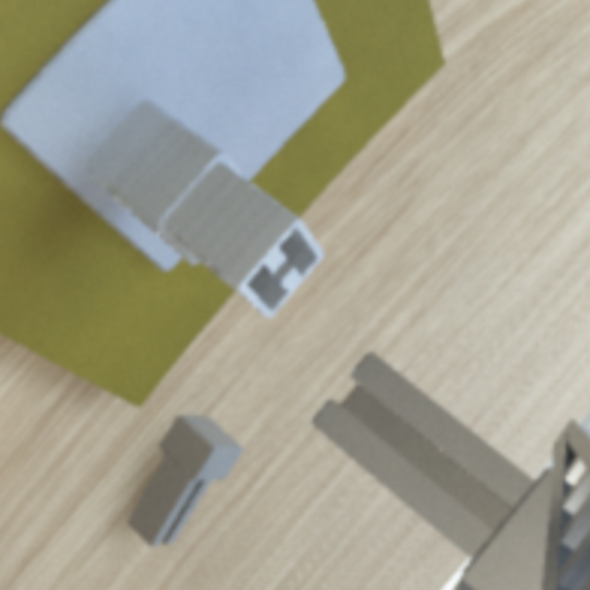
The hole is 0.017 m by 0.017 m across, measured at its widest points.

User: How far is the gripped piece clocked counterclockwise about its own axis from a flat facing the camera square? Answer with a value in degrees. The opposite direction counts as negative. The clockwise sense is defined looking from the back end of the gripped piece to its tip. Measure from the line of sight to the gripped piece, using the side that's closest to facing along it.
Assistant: -1.4
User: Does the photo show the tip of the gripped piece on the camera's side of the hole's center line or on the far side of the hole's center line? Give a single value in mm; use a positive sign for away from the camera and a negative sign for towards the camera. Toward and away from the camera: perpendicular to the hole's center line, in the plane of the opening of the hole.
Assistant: -23.1
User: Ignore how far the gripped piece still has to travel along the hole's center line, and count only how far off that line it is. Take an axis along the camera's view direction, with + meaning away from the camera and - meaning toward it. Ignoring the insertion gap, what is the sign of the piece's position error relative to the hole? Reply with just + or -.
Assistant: -
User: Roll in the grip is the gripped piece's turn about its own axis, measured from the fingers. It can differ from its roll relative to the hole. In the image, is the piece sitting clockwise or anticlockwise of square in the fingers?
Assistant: clockwise
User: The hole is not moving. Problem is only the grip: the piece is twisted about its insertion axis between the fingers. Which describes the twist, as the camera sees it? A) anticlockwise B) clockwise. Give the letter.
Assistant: B
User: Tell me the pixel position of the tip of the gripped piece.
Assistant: (350, 396)
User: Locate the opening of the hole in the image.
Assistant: (283, 270)
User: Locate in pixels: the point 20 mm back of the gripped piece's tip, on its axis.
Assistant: (430, 462)
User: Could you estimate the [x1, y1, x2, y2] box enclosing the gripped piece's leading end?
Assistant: [316, 355, 383, 434]
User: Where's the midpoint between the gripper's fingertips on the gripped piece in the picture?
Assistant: (520, 514)
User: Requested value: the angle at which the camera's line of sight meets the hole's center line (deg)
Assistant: 59.6
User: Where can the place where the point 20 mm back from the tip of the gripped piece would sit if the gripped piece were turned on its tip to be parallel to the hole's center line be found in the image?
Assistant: (431, 462)
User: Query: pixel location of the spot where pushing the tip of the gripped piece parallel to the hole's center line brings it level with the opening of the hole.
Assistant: (206, 277)
